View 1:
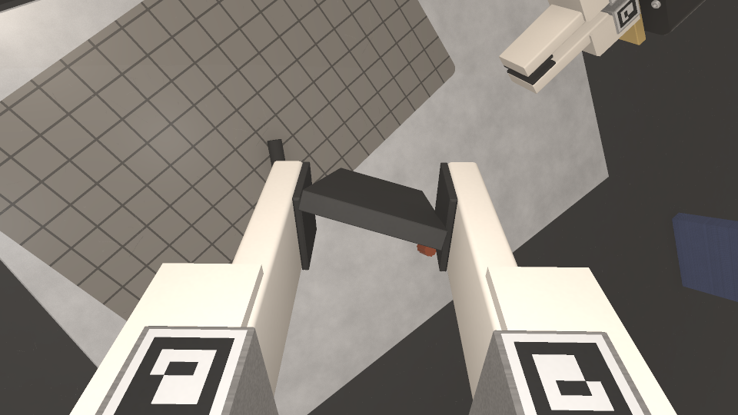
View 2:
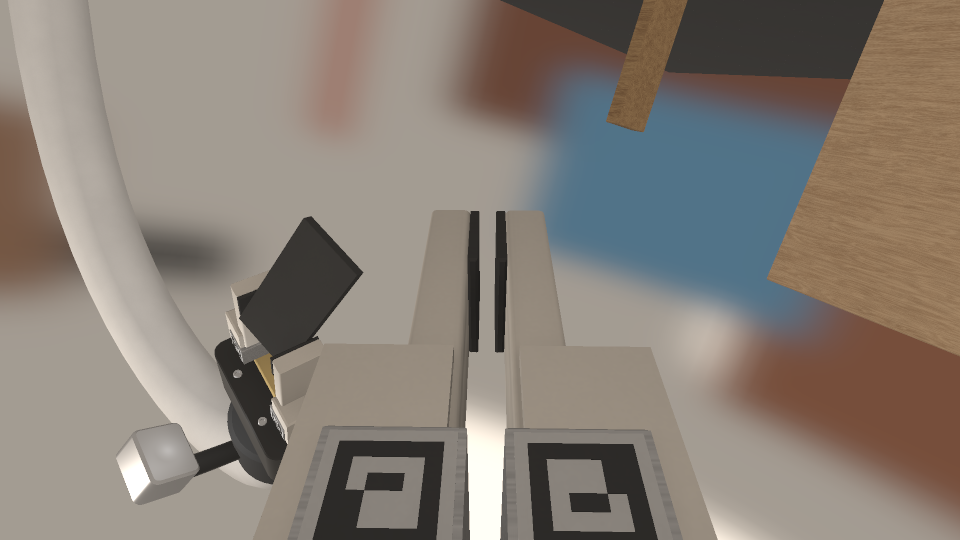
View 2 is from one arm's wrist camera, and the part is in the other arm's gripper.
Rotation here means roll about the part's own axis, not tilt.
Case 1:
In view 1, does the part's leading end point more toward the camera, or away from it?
Away

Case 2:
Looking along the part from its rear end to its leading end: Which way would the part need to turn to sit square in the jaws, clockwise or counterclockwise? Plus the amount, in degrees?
Counterclockwise, 15°

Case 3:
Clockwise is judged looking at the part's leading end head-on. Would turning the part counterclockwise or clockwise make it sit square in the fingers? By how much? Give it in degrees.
Clockwise, 15°
